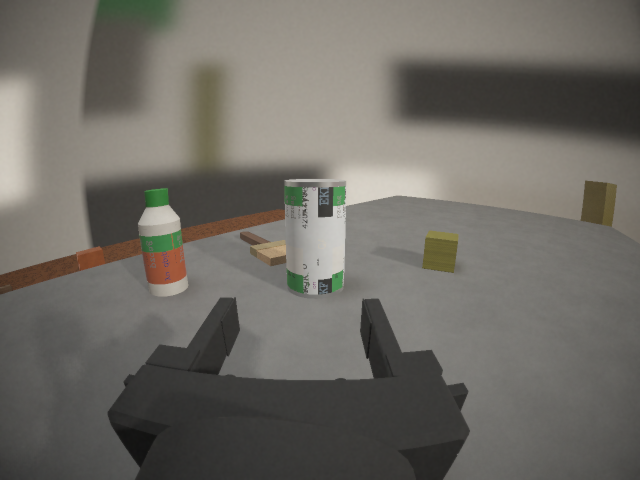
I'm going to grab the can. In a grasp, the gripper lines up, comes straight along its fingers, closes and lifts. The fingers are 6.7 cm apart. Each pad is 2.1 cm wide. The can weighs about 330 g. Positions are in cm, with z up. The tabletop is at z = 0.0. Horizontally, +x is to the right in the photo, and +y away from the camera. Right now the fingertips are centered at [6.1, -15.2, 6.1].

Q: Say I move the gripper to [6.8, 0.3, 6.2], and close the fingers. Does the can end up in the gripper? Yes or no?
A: No

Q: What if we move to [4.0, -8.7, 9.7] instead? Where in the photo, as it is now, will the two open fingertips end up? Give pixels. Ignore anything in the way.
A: [230, 224] and [322, 224]

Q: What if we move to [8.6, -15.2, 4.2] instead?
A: [284, 344] and [401, 341]
